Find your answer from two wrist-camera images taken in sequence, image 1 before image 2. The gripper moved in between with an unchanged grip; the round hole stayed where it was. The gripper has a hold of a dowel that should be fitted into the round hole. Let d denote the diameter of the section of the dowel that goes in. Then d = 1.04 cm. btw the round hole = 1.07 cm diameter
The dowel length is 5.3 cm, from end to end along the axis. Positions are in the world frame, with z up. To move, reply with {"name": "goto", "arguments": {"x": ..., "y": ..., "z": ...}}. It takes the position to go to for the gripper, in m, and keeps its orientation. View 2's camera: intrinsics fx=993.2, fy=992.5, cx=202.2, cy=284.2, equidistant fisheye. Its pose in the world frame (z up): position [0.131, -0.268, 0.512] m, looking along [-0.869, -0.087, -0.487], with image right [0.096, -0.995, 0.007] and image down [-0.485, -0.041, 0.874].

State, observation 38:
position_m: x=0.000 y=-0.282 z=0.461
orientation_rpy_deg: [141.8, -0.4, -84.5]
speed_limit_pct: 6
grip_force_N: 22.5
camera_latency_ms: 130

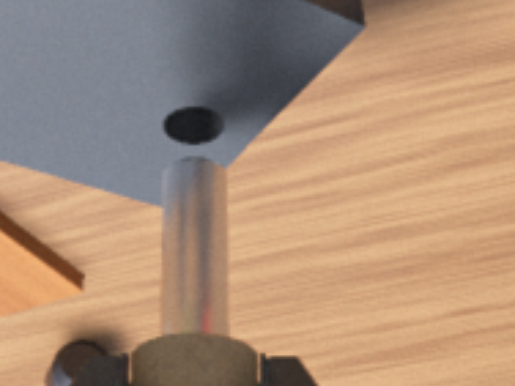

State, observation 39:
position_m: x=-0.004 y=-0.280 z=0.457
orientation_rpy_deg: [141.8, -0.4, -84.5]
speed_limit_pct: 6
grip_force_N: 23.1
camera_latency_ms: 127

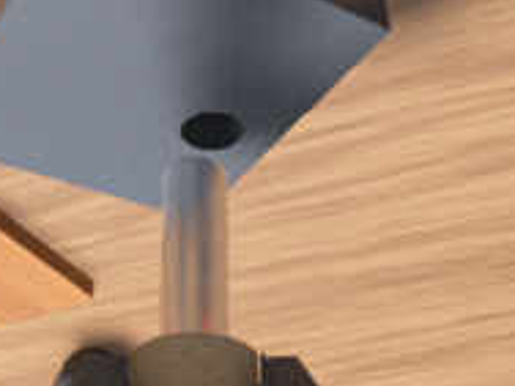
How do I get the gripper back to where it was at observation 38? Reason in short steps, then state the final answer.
Now at x=-0.004 y=-0.280 z=0.457
Move by x=0.004 y=-0.002 z=0.004
x: -0.004 + 0.004 = 0.000
y: -0.280 - 0.002 = -0.282
z: 0.457 + 0.004 = 0.461
Final answer: {"name": "goto", "arguments": {"x": 0.000, "y": -0.282, "z": 0.461}}
